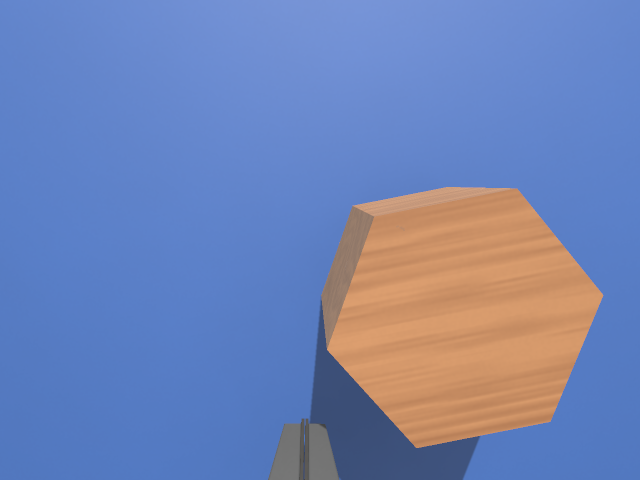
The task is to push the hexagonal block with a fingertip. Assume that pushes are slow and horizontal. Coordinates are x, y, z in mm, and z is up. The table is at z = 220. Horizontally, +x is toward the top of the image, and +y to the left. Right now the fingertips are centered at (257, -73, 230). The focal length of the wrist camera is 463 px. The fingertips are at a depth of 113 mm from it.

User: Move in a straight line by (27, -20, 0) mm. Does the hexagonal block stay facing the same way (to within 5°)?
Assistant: Yes.
